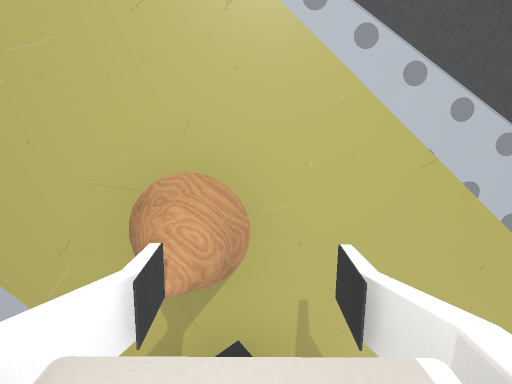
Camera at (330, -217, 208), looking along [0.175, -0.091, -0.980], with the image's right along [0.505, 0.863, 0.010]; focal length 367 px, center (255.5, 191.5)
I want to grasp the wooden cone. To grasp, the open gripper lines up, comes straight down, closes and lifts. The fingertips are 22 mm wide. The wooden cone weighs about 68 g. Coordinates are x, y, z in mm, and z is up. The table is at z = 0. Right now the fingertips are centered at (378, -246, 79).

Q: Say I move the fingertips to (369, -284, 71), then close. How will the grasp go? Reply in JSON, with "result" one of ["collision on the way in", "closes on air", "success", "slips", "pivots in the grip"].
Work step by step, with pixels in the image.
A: Open fingertips: (77, 289) and (239, 290)
Their height above the table: 71 mm
Way in: clear.
The fingers overlap it by 6 mm from their tips.
Width at the pads: 11 mm
Once gripped, the pads press on it about 25° from head-on.
Weight: about 68 g
Center of mass: (182, 244), 1 mm horizontally from the middle of where it's gripped
The pads can hold that.
Answer: {"result": "success"}
